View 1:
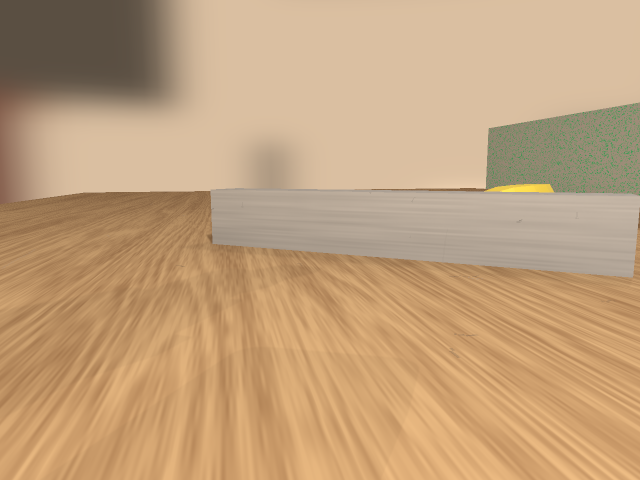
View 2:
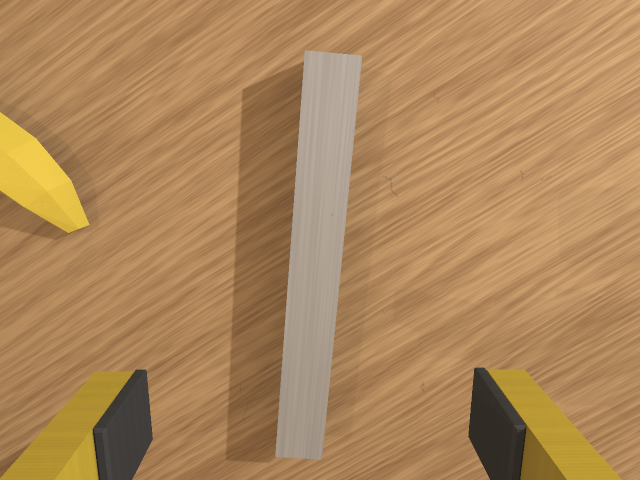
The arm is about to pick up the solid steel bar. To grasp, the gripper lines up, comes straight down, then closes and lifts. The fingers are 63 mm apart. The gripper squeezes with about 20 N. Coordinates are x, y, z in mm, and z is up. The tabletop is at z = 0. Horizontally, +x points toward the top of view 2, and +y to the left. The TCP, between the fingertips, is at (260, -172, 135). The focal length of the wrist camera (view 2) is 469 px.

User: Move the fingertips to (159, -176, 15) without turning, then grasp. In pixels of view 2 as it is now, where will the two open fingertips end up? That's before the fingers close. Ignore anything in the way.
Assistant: (257, 447) and (383, 446)

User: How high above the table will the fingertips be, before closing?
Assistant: 15 mm

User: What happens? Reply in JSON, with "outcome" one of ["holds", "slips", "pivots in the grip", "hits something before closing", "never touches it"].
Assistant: {"outcome": "pivots in the grip"}
